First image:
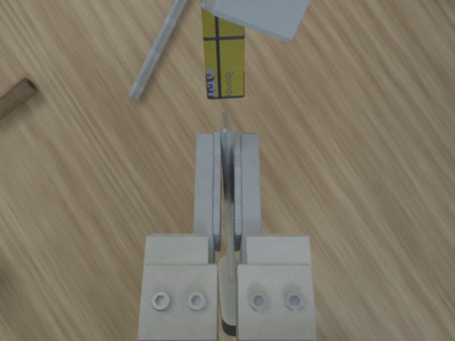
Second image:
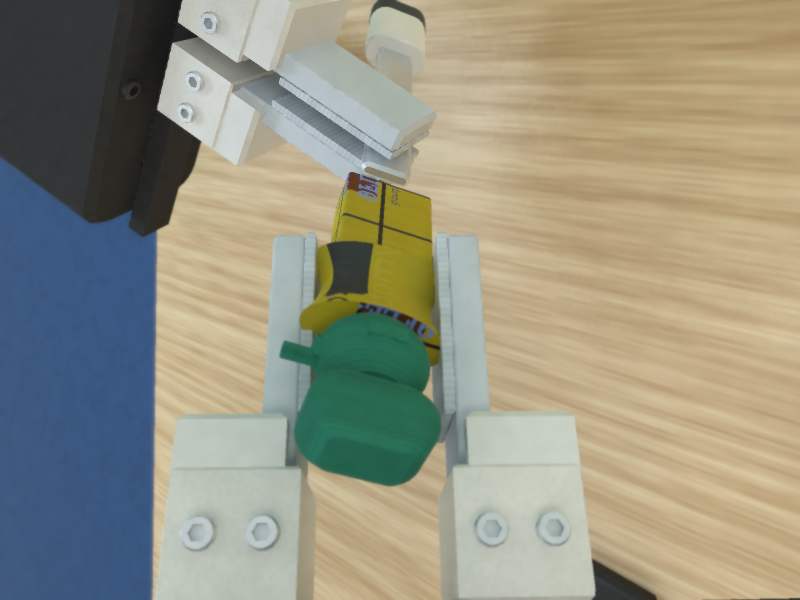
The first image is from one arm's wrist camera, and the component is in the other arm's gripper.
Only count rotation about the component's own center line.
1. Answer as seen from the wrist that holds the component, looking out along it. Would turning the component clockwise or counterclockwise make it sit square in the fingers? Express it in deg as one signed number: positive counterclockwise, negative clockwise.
19
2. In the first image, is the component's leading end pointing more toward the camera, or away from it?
Away
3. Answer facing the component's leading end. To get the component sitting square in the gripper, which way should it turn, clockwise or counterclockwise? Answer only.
Clockwise
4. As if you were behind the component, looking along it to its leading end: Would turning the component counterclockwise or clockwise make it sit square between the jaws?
Counterclockwise
